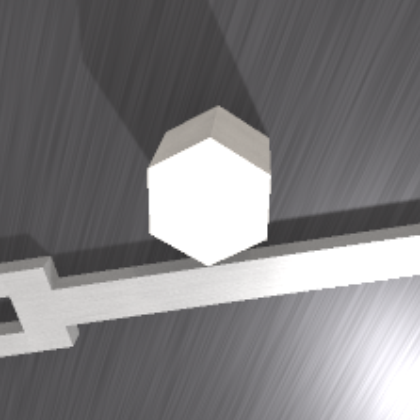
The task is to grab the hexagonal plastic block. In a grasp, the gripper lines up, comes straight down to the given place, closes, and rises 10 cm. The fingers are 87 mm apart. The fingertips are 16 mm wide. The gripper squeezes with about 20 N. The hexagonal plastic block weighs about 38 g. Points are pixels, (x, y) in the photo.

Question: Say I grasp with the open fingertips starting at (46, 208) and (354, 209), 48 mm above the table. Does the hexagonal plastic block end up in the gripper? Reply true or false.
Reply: false
